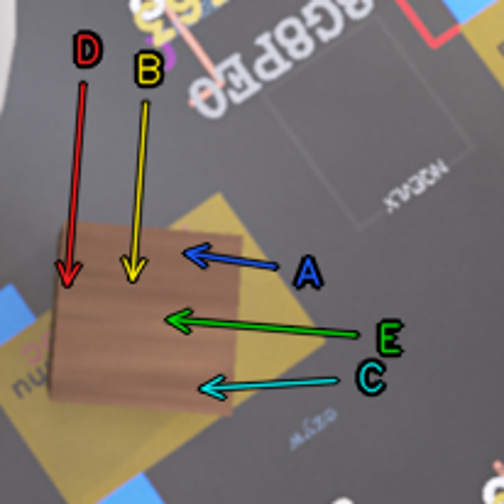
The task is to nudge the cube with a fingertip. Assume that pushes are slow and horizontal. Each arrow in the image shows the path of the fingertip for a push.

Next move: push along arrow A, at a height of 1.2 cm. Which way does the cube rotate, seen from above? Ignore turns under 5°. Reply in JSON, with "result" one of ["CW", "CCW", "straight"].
{"result": "CCW"}
